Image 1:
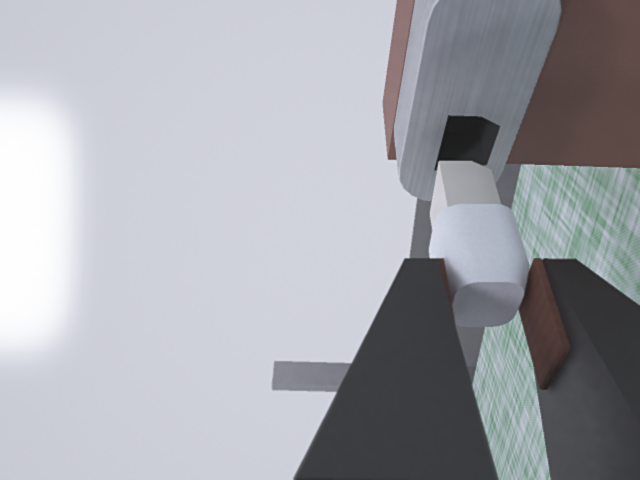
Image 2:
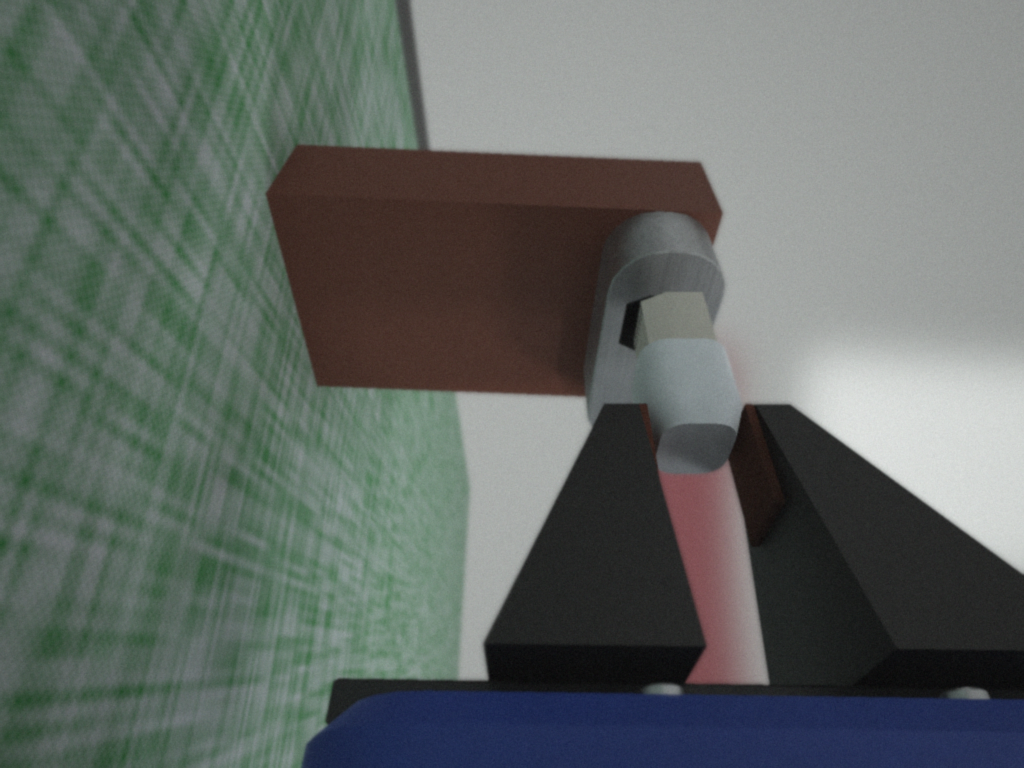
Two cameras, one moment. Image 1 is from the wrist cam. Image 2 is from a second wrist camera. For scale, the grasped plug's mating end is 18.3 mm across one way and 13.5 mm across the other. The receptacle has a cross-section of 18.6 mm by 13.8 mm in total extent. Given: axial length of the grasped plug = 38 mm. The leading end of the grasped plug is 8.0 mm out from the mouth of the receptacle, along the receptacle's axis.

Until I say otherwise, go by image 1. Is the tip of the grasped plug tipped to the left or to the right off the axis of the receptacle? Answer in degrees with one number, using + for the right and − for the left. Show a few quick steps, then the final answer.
Tip at (459, 187)
30 mm back along its center line: (479, 277)
If it were straight, that would be at (479, 281)
The difference has a component of 1.6 px to the right
At about 4.59 px/mm, that's 1.6 / 4.59 = 0.3 mm
Its rear end leans asin(0.3 / 30) = 1° that way, so its tip points to the left
Final answer: -1
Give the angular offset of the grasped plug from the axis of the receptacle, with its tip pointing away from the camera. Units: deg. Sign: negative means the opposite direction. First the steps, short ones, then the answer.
If it were straight, the grasped plug would be seen about 46° from end-on
It's seen about 44° from end-on
Its rear end leans 46 - 44 = 2° nearer to the camera, so its tip points further from the camera
Final answer: 2
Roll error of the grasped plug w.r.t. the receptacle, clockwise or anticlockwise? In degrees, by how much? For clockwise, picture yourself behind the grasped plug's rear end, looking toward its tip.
Anticlockwise, 3°
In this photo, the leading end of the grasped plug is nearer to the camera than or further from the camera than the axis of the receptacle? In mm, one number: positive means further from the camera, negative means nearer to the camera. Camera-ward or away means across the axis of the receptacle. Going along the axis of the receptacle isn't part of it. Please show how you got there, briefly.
Image 1: tip at (459, 187), receptacle at (467, 145)
Image 2: tip at (665, 321), receptacle at (649, 325)
Let g be the gap along the axis, d the offset away from image 1's camera, and s the offset to the right in image 1
s ≈ -4.0 mm
In image 1 it looks 10.2 mm out along the axis: 0.67 g + 0.74 d + 0.01 s = 10.2
In image 2 it looks 0.0 mm out along the axis: 0.65 g - 0.76 d + 0.02 s = 0.0
Solving: g = 7.9 mm, d = 6.7 mm
Final answer: 6.7
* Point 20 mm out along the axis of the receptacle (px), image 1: (480, 201)
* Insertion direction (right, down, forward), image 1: [0.01, -0.77, 0.64]
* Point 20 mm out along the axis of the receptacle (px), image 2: (661, 379)
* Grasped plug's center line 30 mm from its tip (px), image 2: (687, 419)
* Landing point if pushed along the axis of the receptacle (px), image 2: (660, 301)
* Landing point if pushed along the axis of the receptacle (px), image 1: (455, 166)
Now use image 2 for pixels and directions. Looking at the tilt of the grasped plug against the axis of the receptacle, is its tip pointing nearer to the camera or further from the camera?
Nearer
